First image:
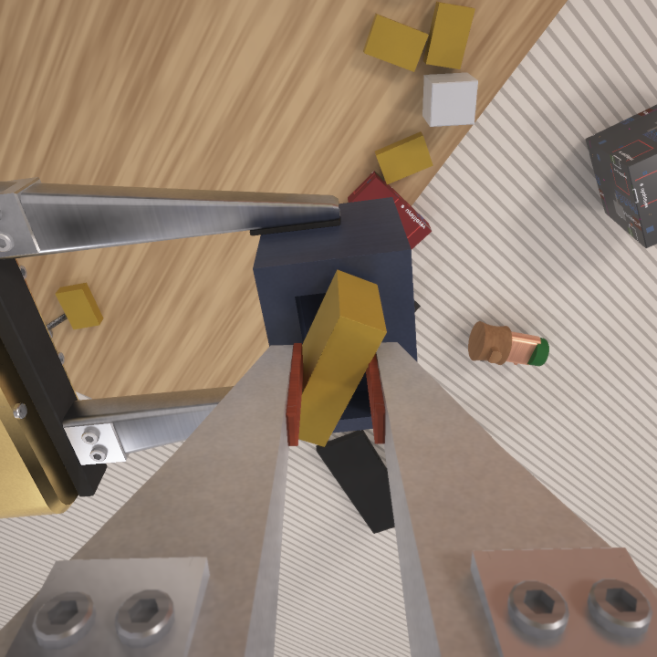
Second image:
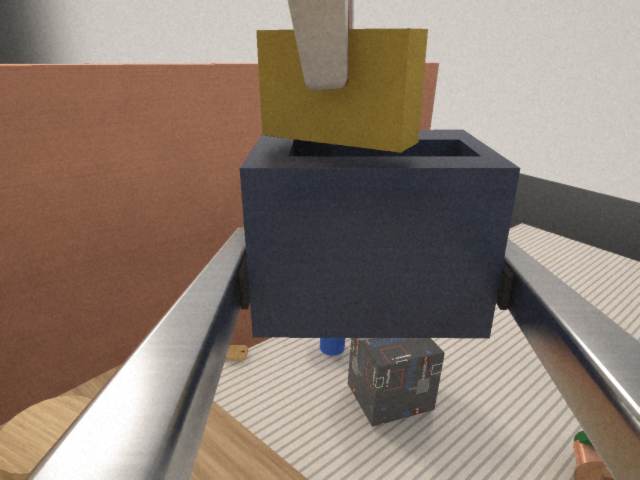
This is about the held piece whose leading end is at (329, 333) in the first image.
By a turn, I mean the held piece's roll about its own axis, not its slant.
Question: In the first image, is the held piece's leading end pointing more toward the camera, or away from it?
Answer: away
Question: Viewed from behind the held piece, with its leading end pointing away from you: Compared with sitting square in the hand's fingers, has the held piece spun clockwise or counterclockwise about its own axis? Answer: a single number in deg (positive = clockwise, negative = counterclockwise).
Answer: 24
